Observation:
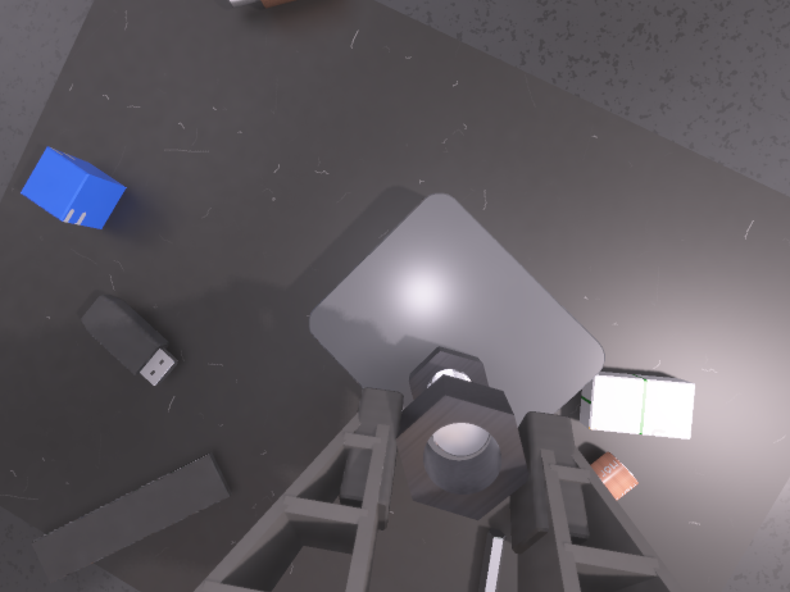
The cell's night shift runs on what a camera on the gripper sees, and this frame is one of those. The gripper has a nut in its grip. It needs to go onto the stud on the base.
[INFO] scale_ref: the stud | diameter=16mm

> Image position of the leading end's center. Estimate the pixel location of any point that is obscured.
(457, 429)

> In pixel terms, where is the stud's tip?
(460, 427)

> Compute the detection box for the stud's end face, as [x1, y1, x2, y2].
[431, 398, 489, 455]

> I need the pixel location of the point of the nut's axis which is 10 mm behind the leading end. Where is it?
(460, 450)

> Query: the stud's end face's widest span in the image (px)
59

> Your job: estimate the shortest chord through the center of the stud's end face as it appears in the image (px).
56

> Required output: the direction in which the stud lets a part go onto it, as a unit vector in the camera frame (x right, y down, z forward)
[0.08, -0.01, 1.00]

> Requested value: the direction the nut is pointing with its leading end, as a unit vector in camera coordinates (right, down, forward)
[0.10, -0.16, 0.98]

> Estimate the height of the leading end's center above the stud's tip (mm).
2.2

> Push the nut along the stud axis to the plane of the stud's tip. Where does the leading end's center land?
(457, 426)

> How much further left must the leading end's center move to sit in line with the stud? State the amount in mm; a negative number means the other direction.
-0.8

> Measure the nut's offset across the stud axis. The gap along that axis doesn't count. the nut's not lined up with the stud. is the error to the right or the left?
to the left

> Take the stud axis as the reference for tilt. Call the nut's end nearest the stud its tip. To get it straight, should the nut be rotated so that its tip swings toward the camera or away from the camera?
Away from the camera

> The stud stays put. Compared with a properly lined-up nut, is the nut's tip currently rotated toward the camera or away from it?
The tip is rotated 8° toward the camera.

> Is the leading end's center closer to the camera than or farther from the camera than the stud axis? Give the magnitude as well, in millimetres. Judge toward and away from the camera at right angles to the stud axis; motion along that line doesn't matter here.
0.3 mm closer

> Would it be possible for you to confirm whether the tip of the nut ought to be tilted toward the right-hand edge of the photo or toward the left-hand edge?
It ought to be tilted toward the left-hand edge.

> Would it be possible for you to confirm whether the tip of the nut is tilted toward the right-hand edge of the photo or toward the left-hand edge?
It is tilted toward the right-hand edge.
